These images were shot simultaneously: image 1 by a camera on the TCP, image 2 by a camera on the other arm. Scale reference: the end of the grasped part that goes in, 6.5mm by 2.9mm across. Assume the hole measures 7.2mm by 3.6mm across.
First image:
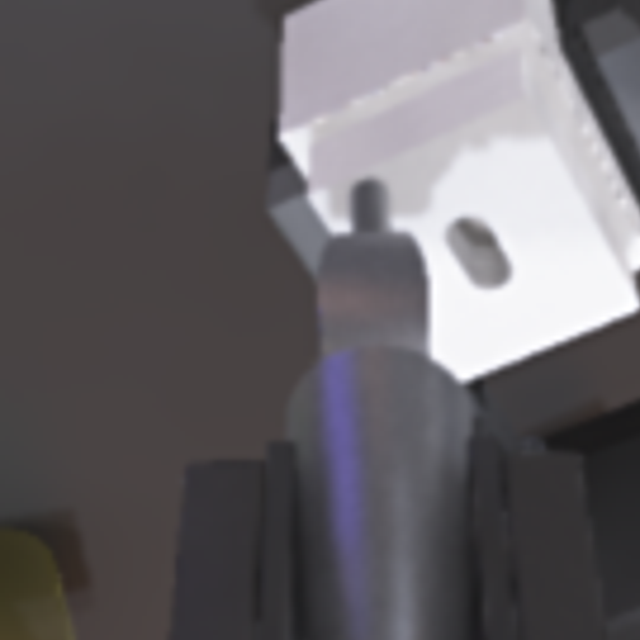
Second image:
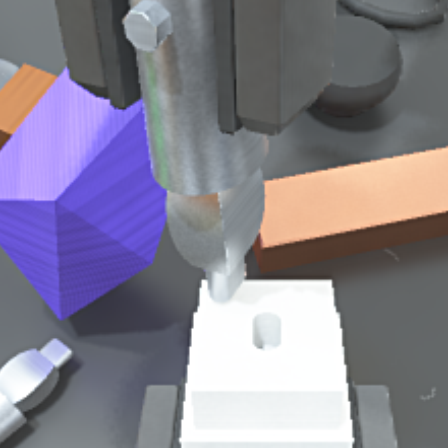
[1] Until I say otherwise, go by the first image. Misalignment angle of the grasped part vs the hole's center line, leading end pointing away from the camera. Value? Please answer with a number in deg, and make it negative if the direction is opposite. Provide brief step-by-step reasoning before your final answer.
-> If it were straight, the grasped part would be seen about 35° from end-on
It's seen about 43° from end-on
Its tail end leans 43 - 35 = 8° away from the camera, so its leading end points toward the camera
So: -8
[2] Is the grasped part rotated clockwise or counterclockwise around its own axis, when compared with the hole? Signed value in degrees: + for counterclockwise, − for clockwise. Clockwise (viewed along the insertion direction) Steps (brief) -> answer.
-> Across its leading end, its midline runs from (349, 212) to (390, 211)
Matched to the hole, that would run from (351, 219) to (388, 204)
So it's rolled about 27° clockwise
So: -27
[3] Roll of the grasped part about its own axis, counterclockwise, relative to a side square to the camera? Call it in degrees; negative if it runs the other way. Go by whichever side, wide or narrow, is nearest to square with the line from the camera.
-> -1
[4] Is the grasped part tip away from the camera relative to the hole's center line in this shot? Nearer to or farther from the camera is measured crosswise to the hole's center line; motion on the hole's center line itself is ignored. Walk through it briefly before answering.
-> The first image: leading end at (370, 211), hole at (479, 253)
The second image: leading end at (228, 286), hole at (266, 330)
Let g be the gap along the axis, d the offset away from the first image's camera, and s the offset to the right in the first image
s ≈ -7.5 mm
In the first image it looks -3.8 mm out along the axis: 0.6 g + 0.8 d + 0.04 s = -3.8
In the second image it looks 5.6 mm out along the axis: 0.77 g - 0.59 d - 0.25 s = 5.6
Solving: g = 0.9 mm, d = -5.1 mm
So: No
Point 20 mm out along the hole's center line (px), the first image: (499, 442)
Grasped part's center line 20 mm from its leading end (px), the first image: (379, 433)
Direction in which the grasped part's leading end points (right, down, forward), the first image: [-0.04, -0.79, 0.61]
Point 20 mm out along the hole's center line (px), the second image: (266, 176)
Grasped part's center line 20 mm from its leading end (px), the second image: (208, 146)
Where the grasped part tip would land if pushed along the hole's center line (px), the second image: (228, 292)
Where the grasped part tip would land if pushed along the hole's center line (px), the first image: (369, 204)
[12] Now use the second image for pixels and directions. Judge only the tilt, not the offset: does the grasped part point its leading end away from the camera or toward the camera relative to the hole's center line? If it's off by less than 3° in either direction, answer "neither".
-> Away
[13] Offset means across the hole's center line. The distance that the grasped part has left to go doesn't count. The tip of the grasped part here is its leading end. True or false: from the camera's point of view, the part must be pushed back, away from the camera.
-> False
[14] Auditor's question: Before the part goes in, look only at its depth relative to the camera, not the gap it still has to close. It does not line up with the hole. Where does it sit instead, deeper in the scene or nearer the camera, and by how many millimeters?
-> Deeper in the scene, 7.7 mm
